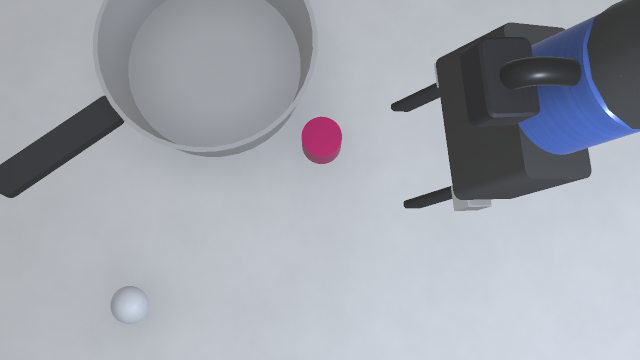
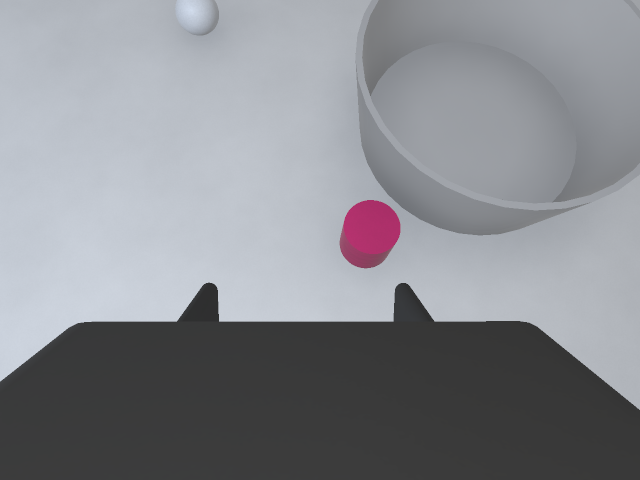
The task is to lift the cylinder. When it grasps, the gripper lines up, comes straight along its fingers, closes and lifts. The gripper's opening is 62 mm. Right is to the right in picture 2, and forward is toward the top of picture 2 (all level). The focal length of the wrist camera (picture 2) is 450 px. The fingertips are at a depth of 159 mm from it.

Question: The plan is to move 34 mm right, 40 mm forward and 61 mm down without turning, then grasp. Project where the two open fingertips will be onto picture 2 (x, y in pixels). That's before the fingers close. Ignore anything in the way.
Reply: [313, 246] and [433, 246]

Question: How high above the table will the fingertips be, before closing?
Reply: 40 mm

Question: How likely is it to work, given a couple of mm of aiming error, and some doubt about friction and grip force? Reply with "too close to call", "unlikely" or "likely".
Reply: unlikely

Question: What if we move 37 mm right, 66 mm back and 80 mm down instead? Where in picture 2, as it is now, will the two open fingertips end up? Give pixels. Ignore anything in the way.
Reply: [317, 469] and [445, 468]

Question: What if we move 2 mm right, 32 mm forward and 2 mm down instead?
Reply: [230, 220] and [393, 221]

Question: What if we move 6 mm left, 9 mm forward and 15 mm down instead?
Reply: [210, 288] and [369, 288]

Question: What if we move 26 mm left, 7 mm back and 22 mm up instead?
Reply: [115, 314] and [322, 314]
